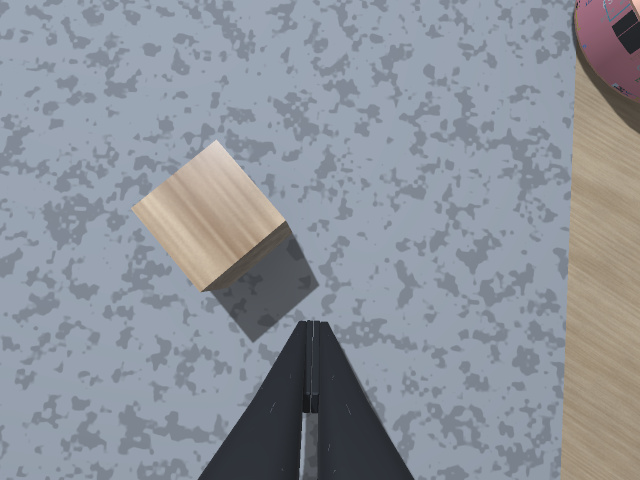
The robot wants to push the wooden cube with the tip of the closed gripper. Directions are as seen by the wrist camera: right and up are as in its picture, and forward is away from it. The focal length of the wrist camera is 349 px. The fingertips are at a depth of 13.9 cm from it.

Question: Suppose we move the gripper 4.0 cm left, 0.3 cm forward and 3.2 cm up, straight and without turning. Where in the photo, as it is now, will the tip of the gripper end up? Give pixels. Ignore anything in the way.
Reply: [214, 248]

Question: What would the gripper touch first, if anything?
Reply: The wooden cube

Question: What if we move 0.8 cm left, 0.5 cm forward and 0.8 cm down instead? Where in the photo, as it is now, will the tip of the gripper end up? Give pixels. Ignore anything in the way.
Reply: [294, 345]

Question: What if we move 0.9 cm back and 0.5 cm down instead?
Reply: [312, 348]

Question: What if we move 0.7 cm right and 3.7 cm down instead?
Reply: [331, 421]

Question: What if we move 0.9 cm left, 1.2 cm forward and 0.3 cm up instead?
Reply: [293, 314]

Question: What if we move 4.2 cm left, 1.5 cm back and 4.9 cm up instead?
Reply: [194, 203]
